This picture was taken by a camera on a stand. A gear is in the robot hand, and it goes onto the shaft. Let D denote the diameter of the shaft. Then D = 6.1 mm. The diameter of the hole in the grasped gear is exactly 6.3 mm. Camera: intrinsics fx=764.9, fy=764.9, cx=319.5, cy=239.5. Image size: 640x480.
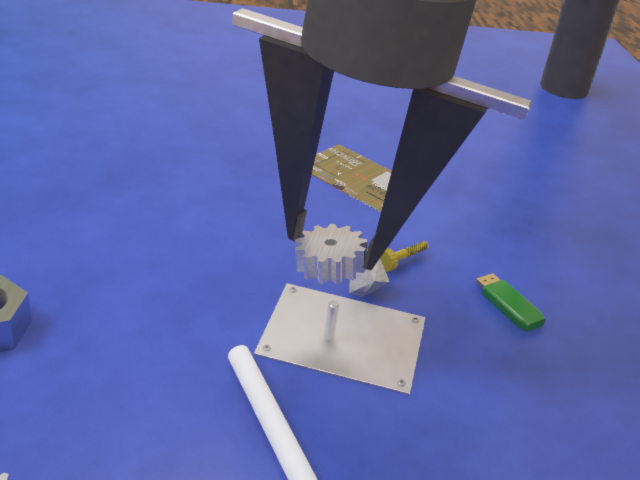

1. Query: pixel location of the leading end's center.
(331, 264)

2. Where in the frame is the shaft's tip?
(334, 303)

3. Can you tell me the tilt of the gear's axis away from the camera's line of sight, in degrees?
57°

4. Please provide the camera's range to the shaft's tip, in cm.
41.6 cm

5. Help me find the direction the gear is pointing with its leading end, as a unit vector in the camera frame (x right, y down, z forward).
[0.02, 0.85, 0.52]

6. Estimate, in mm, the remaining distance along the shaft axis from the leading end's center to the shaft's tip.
33.7 mm

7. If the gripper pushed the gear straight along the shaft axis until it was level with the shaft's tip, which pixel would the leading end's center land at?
(323, 314)

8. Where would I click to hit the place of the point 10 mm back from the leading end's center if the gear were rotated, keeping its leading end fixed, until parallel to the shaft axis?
(333, 248)

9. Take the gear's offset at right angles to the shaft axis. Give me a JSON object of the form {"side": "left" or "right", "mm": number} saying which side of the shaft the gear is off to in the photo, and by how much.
{"side": "left", "mm": 4.6}

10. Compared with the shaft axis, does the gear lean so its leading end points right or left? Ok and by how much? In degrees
Right, 8°

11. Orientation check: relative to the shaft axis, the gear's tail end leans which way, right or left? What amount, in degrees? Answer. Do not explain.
Left, 8°

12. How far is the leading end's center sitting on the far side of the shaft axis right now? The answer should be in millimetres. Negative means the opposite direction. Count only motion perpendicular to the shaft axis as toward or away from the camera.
-10.6

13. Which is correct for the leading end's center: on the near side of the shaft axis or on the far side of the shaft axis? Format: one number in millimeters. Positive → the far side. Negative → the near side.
-10.6

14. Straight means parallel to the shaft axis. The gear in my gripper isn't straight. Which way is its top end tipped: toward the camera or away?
Away from the camera.

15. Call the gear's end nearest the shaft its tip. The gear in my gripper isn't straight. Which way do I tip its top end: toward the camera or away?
Toward the camera.
